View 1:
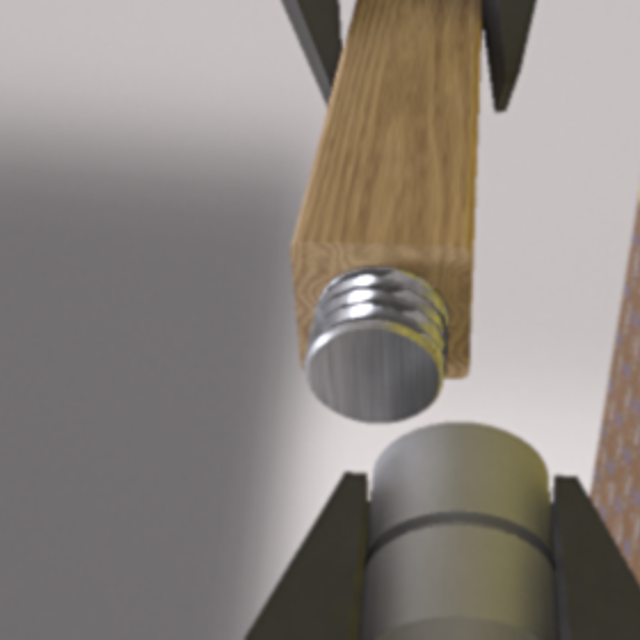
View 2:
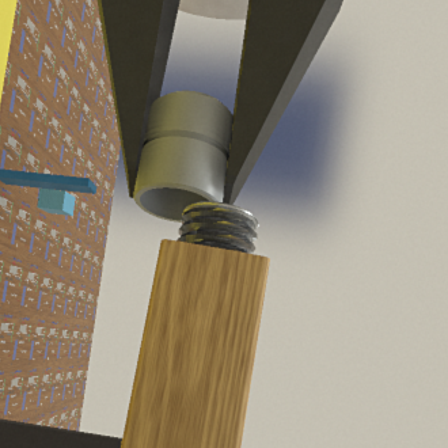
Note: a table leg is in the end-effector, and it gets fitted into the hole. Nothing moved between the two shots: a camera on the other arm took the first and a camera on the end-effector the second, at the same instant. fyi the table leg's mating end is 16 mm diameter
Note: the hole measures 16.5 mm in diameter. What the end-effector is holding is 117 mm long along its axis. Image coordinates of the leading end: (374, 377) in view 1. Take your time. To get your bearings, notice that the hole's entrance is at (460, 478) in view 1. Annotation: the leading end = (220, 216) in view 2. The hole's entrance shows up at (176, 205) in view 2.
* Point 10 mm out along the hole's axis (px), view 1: (461, 407)
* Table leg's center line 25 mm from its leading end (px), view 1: (393, 234)
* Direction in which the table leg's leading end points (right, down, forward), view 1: [-0.05, 0.52, -0.85]
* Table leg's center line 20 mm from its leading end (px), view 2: (204, 310)
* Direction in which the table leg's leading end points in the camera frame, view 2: [0.19, -0.94, 0.28]
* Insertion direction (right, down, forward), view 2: [0.16, -0.93, 0.32]
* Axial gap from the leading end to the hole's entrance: 5.6 mm
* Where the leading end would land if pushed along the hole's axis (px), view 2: (224, 191)
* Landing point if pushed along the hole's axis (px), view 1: (370, 417)
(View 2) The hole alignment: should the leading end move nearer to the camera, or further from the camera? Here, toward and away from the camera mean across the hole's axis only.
Further
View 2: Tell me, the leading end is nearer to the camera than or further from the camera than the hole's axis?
Nearer
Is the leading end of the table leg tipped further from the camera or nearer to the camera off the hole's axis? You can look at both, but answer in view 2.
Nearer
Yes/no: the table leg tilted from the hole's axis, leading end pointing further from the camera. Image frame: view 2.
No
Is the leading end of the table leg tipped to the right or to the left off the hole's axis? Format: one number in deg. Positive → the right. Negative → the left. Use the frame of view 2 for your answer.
2
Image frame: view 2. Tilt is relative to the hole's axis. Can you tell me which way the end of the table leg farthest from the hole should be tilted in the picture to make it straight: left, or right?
Right
